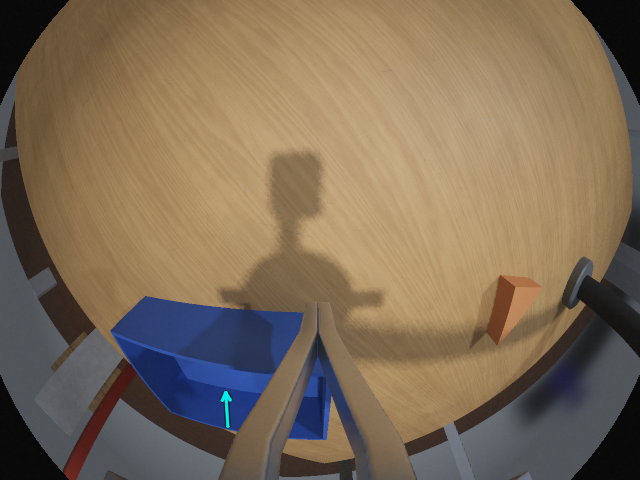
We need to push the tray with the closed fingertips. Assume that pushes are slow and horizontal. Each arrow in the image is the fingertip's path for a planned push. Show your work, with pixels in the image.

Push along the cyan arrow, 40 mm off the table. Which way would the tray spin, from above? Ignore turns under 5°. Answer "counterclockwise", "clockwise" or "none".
Center of mass: [231, 373]
Path: [227, 426] to [225, 392]
The line of the push goes through the center of mass.
That leaves almost no lever to turn it.
Answer: none
